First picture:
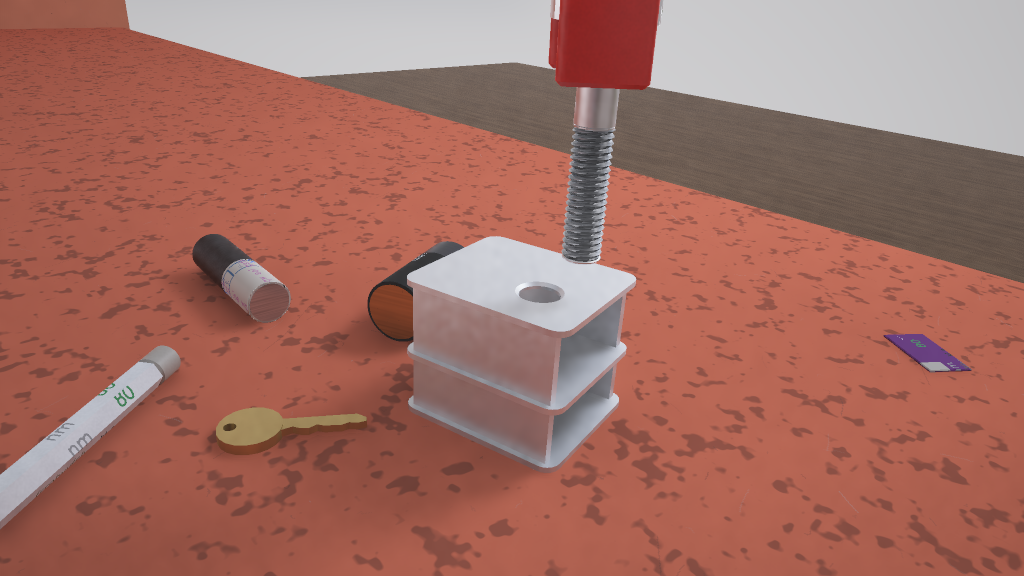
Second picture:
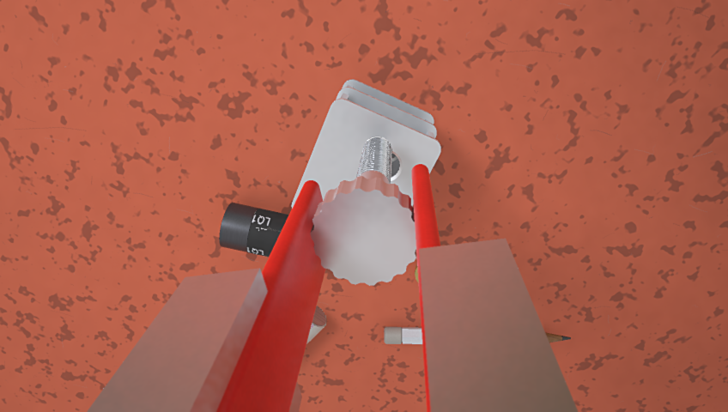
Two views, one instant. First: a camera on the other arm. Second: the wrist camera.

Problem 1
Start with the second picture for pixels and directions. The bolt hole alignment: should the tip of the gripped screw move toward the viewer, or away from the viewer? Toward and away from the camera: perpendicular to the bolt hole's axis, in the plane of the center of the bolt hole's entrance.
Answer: Away
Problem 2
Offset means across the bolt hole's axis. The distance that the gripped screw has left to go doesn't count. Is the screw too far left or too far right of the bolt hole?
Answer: left
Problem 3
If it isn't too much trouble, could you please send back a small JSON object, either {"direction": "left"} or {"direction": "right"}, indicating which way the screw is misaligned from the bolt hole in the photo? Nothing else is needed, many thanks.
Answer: {"direction": "left"}
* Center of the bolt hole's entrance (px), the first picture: (539, 291)
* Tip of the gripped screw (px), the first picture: (580, 257)
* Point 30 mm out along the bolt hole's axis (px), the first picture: (547, 197)
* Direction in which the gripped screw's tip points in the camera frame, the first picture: [-0.05, 0.91, 0.42]
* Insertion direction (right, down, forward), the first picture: [-0.05, 0.91, 0.42]
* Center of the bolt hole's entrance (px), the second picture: (385, 165)
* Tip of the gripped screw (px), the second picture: (377, 149)
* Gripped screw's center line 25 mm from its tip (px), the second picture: (374, 171)
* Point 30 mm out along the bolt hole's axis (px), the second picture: (382, 192)
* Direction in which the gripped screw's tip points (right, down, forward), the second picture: [0.07, -0.42, 0.90]
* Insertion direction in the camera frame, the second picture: [0.07, -0.42, 0.90]
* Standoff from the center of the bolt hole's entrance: 11.6 mm
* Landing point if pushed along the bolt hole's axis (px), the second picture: (378, 141)
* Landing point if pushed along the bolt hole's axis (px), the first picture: (577, 292)
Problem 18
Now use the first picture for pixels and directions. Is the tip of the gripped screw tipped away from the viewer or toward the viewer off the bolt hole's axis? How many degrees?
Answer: 0.0 degrees
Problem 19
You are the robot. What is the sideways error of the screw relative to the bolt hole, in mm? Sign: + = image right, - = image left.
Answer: +11.4 mm
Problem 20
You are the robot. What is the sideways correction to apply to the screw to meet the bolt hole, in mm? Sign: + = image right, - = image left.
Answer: -11.4 mm
